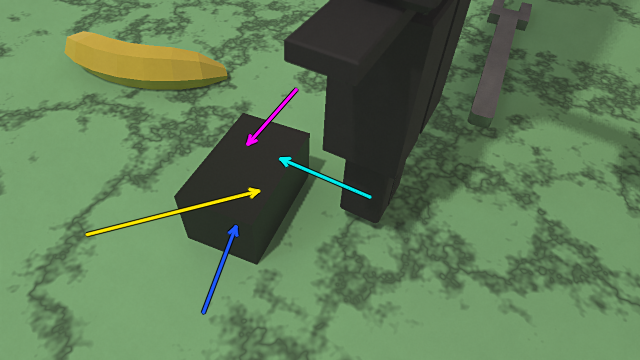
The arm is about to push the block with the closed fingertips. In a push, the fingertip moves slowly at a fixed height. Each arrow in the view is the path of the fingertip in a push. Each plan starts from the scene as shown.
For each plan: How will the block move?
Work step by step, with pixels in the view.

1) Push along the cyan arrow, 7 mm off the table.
Center of mass: (249, 184)
Path: (369, 197) to (280, 158)
Looking along the push, its line passes 28 mm right of the center of mass.
Pushing on the right turns it counterclockwise.
Answer: It slides, and turns counterclockwise by about 35° (seen from above).

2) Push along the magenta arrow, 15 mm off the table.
Center of mass: (249, 184)
Path: (296, 89) to (248, 143)
Looking along the push, its line passes 15 mm right of the center of mass.
Pushing on the right turns it counterclockwise.
Answer: It slides, and turns counterclockwise by about 10° (seen from above).
